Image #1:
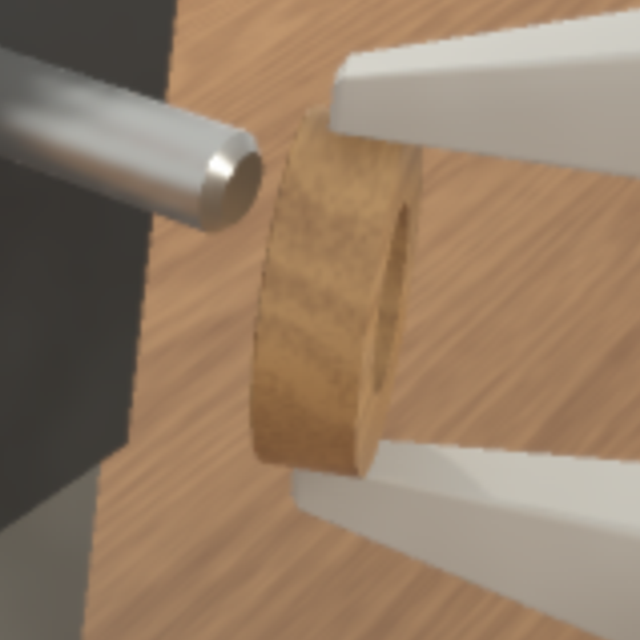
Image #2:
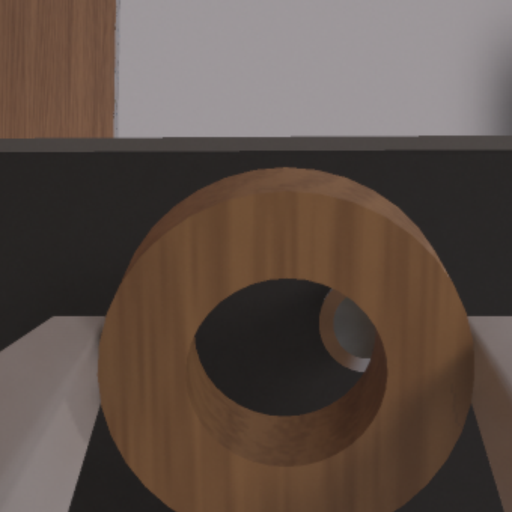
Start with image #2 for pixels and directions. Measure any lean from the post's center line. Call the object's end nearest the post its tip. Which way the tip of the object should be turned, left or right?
It should be turned to the right.
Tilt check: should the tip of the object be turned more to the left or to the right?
right
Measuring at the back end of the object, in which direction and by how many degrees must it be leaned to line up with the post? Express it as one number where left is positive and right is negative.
+3.5°
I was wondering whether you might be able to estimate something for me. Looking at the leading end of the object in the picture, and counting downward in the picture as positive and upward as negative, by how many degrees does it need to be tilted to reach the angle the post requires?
+19.7°
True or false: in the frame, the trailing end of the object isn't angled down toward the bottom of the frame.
False
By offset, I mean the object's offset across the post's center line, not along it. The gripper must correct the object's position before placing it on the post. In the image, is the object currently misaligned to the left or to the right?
To the left
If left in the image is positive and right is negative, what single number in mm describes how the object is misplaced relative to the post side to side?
+9 mm
